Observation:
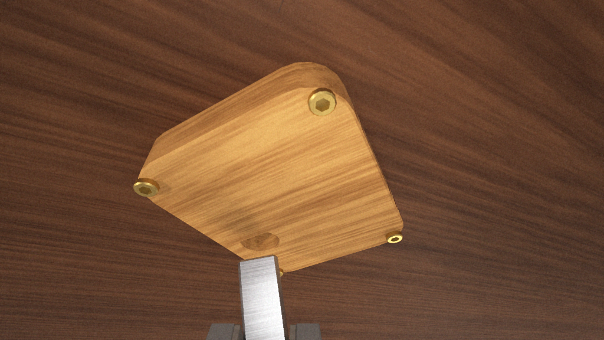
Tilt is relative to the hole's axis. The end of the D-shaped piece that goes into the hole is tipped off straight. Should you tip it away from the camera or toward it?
away
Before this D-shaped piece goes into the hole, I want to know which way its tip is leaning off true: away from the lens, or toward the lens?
Toward the lens
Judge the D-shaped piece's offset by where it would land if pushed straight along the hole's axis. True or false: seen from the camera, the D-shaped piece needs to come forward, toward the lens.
False
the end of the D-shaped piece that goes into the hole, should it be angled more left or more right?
right
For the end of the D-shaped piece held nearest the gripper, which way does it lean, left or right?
right
